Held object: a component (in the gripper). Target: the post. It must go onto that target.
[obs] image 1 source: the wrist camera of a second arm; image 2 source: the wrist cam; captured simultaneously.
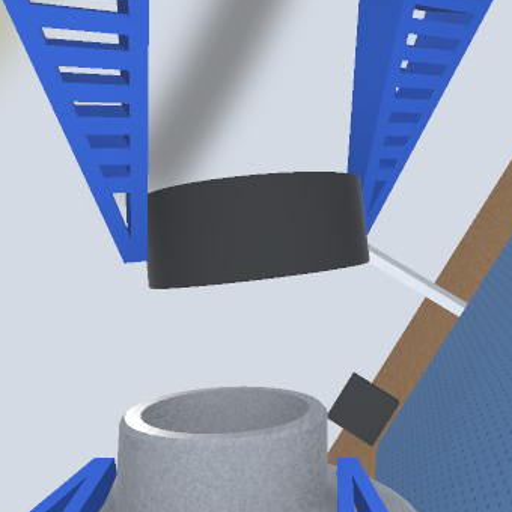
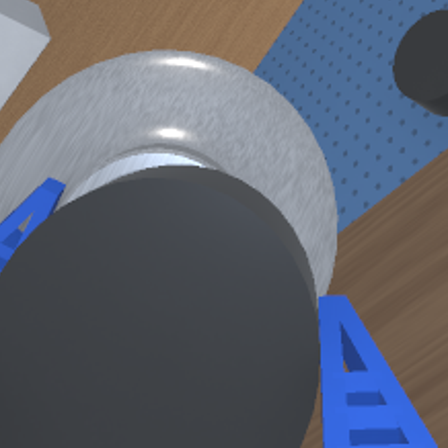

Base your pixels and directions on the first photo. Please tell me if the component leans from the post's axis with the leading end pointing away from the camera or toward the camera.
away

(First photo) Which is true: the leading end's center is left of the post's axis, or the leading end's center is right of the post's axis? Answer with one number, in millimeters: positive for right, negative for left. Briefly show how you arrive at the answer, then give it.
Leading end at (263, 273), post at (227, 407)
Gap along the axis ≈ 28.8 mm
Pushed straight on, it lands at (260, 407)
Its miss has a component of 32.5 px right
Scale that way ≈ 4.69 px/mm
Offset = 32.5 / 4.69 = 6.9 mm
Answer: 6.9
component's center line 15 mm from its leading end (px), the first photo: (256, 207)
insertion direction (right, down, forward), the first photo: [0.00, 0.99, -0.13]
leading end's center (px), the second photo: (173, 314)
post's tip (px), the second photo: (150, 256)
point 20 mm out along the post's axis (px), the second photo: (140, 282)
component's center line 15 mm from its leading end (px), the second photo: (153, 347)
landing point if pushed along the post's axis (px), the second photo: (181, 270)
